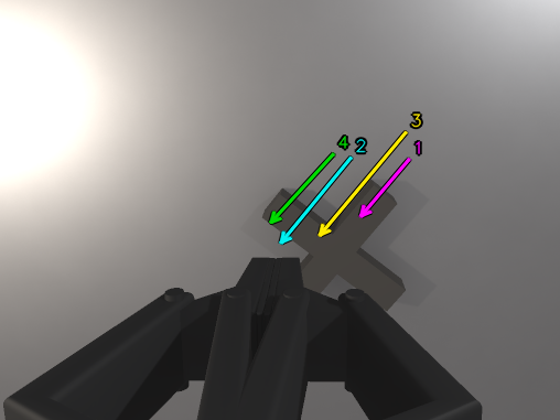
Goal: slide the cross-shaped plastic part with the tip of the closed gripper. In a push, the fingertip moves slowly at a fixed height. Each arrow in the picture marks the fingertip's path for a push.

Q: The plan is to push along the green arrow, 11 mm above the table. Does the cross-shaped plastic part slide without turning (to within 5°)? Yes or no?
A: No
